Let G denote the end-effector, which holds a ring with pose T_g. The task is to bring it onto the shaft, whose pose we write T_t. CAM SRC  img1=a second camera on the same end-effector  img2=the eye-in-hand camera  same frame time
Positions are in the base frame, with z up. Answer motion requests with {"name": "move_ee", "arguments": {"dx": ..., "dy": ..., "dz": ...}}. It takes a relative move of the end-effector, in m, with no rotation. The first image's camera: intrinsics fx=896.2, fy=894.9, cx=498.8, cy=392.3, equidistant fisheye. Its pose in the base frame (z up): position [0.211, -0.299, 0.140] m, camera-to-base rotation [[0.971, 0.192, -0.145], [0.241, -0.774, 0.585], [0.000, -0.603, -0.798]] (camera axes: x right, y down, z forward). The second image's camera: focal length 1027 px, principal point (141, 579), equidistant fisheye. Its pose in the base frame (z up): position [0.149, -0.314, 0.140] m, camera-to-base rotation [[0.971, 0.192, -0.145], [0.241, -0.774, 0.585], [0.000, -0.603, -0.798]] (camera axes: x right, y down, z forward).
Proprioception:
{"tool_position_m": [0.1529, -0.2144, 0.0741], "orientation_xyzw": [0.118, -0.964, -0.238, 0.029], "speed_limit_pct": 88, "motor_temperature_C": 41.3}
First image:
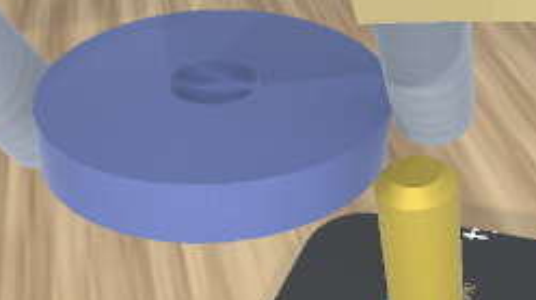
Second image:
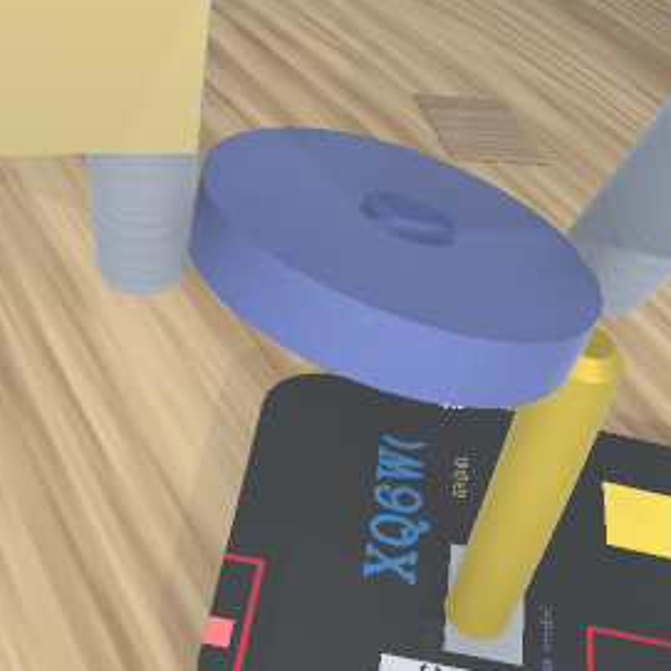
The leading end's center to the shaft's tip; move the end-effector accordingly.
{"name": "move_ee", "arguments": {"dx": 0.0253, "dy": 0.0048, "dz": -0.0057}}
